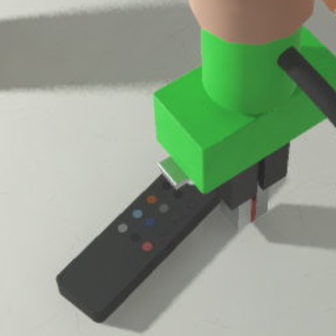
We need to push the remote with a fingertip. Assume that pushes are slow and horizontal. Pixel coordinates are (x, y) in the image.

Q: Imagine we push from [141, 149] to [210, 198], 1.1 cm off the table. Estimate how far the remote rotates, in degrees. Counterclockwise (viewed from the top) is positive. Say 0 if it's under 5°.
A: -32
